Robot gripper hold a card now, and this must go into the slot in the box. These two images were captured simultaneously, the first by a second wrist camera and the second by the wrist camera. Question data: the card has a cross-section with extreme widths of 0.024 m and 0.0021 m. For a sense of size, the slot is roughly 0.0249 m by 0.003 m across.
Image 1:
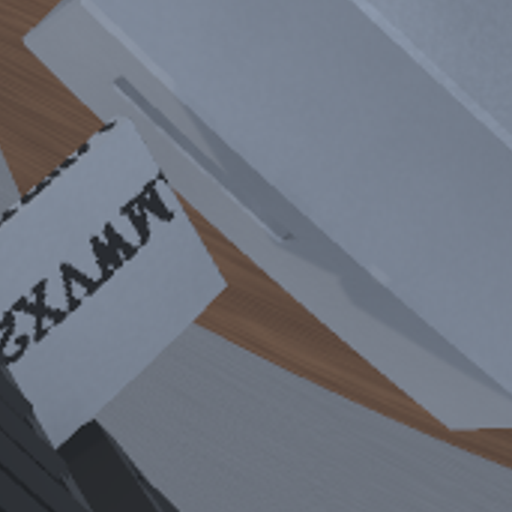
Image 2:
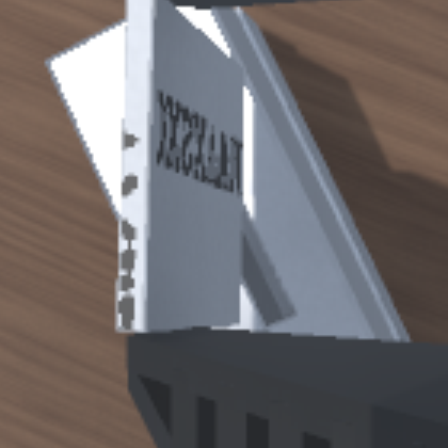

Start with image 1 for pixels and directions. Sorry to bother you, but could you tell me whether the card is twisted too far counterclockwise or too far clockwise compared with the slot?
Clockwise

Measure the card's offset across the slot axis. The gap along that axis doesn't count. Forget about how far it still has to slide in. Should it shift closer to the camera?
No

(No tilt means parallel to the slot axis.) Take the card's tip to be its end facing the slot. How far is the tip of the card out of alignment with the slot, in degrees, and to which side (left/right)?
4 degrees, right

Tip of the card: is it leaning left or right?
Right.
